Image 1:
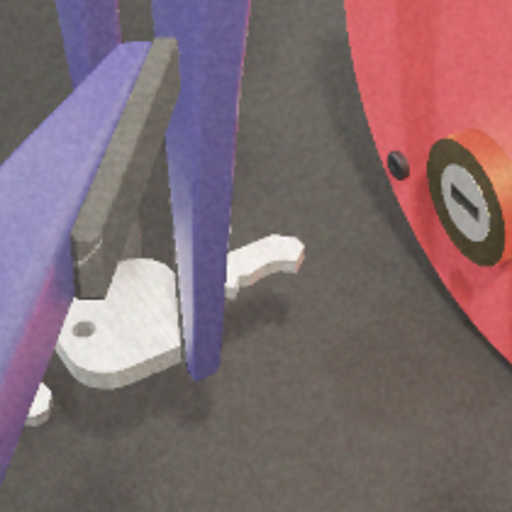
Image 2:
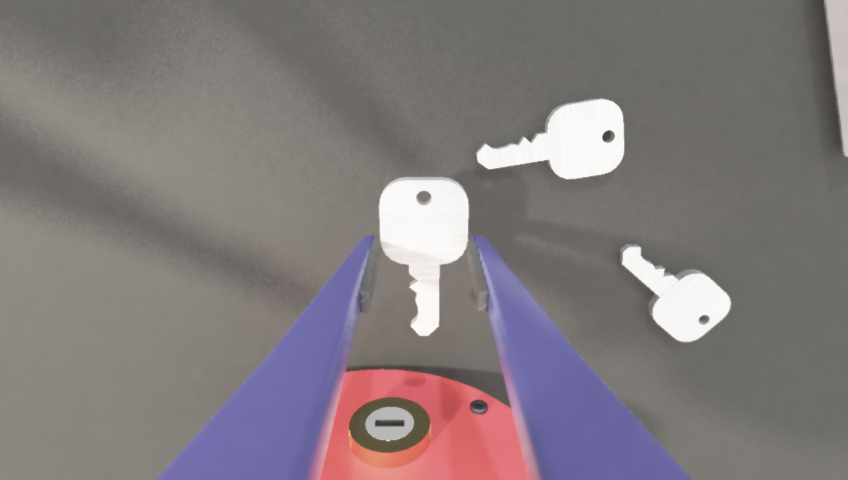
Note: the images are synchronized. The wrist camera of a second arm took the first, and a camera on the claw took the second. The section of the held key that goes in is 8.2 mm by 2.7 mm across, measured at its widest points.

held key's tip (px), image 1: [300, 248]
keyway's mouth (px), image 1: [465, 203]
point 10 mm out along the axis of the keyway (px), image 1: [417, 223]
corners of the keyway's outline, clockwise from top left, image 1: [451, 182], [479, 209], [479, 223], [450, 196]
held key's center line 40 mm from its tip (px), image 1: [85, 337]
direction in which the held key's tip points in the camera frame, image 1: [0.83, -0.31, 0.46]
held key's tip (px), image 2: [424, 332]
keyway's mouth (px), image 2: [389, 422]
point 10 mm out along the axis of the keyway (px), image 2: [388, 394]
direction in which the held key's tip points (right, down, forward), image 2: [0.00, 0.94, 0.35]
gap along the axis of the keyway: 27 mm
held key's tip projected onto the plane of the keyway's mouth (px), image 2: [424, 411]
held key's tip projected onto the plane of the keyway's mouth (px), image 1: [431, 193]
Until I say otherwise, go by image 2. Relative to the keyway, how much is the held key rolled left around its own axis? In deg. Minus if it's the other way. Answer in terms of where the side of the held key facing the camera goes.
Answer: 0
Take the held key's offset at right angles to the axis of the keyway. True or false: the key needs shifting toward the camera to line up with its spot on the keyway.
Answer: True
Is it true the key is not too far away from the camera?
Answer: No
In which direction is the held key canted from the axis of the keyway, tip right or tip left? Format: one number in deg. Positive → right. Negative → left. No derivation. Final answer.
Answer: 0
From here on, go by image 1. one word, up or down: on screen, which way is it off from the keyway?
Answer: up
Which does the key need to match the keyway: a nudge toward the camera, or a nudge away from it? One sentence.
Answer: It needs a nudge toward the camera.
